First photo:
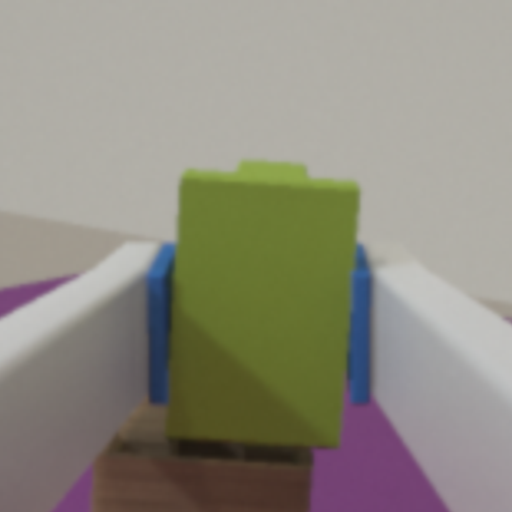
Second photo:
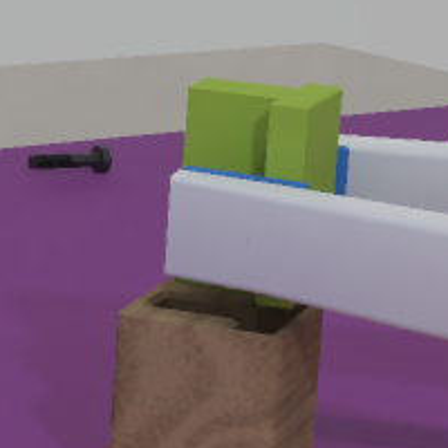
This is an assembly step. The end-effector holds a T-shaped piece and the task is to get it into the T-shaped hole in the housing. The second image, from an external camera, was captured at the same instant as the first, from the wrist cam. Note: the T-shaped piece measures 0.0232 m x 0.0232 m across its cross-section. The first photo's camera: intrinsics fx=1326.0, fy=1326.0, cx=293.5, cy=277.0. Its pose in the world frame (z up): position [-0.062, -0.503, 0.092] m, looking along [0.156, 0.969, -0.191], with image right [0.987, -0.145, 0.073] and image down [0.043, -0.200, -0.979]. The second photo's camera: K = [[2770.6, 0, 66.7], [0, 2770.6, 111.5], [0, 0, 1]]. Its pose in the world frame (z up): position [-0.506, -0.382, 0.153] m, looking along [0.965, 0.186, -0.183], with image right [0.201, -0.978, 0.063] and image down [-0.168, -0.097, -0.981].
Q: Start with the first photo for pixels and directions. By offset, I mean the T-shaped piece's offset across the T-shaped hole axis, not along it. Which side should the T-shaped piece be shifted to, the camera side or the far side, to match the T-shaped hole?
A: The far side, 2 mm.
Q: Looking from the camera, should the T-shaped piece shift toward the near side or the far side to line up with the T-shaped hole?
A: Far side
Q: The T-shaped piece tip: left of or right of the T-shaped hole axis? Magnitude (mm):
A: right, 6 mm
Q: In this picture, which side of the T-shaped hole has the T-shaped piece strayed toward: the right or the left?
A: It has strayed toward the right.
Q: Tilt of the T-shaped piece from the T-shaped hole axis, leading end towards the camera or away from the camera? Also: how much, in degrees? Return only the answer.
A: 0°
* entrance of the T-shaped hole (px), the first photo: [209, 429]
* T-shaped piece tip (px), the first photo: [254, 419]
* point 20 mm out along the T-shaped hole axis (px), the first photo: [218, 292]
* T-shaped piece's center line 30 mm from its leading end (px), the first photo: [269, 209]
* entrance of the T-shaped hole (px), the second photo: [222, 307]
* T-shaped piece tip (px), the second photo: [245, 287]
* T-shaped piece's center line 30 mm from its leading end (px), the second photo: [258, 119]
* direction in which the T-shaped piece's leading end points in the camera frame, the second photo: [-0.06, 0.98, 0.18]
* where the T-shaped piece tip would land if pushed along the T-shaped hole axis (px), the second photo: [244, 301]
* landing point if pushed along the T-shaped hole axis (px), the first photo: [253, 437]
